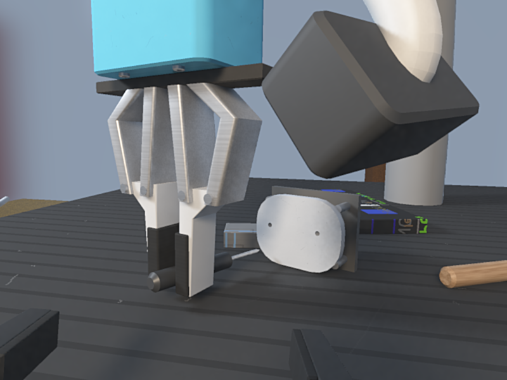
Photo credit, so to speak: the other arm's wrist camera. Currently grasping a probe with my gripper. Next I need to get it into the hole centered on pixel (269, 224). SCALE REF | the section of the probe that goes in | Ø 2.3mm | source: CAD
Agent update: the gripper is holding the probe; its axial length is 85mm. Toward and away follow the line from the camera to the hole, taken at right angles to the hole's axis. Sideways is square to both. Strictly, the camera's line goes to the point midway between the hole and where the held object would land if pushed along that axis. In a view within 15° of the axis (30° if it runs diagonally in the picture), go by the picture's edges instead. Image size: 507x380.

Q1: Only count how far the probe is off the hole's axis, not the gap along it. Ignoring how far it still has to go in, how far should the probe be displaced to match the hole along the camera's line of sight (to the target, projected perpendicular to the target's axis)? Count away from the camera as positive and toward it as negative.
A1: -12 mm
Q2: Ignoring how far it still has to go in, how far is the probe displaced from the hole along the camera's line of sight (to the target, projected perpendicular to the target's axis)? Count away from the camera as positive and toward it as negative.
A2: +12 mm
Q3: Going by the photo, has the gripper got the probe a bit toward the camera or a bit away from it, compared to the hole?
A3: A bit away from the camera, 12 mm.
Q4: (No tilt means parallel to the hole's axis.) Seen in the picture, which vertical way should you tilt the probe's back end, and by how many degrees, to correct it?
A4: Down, 4°
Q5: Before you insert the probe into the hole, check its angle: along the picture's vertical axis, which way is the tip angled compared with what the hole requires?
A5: Down
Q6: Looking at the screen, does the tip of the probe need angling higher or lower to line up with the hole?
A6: Higher
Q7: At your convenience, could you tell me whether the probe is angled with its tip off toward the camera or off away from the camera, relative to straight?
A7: Toward
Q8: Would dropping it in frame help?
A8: No
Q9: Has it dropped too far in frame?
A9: Yes
